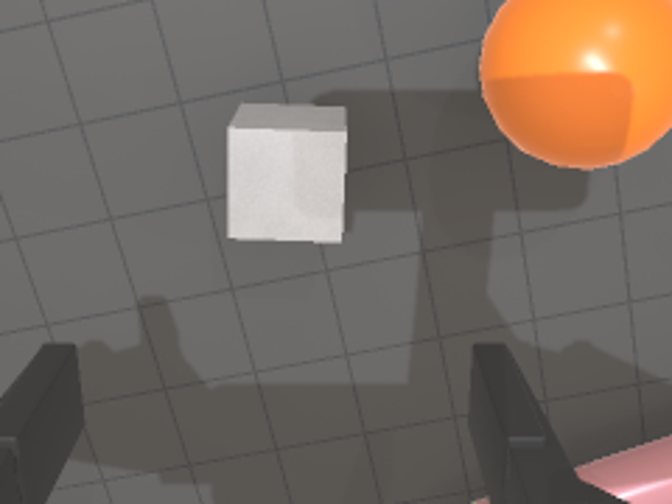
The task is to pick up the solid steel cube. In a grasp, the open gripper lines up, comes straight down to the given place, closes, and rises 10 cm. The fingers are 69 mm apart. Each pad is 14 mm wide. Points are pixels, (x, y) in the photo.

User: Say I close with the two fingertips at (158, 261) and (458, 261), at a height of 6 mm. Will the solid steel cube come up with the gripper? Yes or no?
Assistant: No
